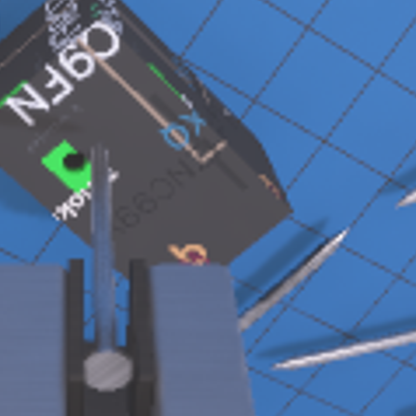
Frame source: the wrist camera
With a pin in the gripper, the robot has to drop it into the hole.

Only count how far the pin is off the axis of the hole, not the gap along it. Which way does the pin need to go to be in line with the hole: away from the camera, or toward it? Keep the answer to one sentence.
It needs to go away from the camera.
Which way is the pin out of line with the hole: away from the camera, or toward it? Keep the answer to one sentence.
It is out of line toward the camera.
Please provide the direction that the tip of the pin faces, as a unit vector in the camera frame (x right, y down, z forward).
[0.01, -0.45, 0.89]
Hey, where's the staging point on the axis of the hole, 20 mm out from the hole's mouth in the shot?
[82, 213]
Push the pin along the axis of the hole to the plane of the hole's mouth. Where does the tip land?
[97, 133]
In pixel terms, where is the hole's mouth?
[74, 162]
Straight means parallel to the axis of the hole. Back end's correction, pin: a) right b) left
a
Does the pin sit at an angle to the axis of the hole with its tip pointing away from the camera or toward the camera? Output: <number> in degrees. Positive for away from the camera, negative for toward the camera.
-3
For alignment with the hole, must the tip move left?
Yes
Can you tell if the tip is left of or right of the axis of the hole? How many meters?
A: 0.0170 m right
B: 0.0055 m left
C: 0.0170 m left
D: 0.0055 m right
D
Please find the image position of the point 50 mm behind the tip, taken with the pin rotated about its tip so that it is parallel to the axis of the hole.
[127, 280]
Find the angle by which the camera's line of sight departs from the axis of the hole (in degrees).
29 degrees
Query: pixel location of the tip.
[98, 138]
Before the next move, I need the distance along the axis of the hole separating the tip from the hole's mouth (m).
0.0025 m
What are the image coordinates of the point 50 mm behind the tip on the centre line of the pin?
[104, 299]
